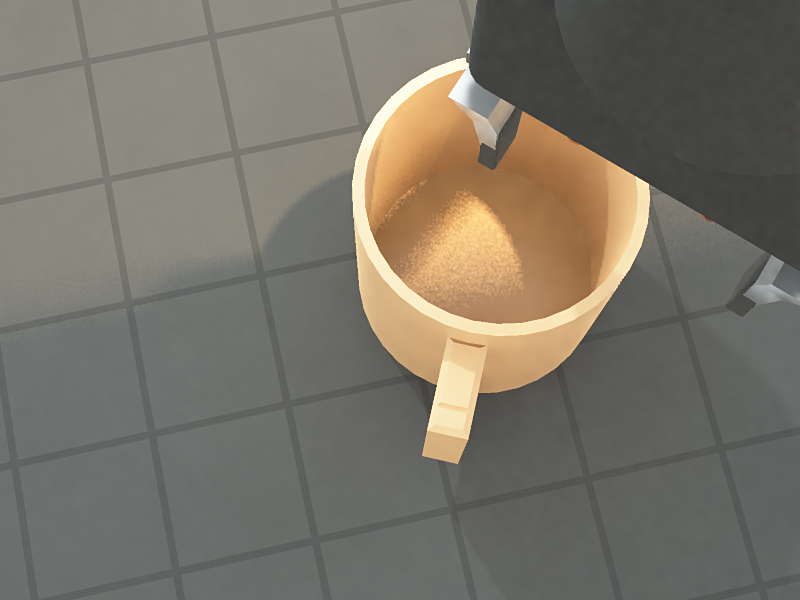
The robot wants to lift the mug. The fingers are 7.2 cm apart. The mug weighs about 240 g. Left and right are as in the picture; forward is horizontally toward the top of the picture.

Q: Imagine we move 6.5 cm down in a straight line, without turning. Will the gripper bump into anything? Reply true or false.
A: false
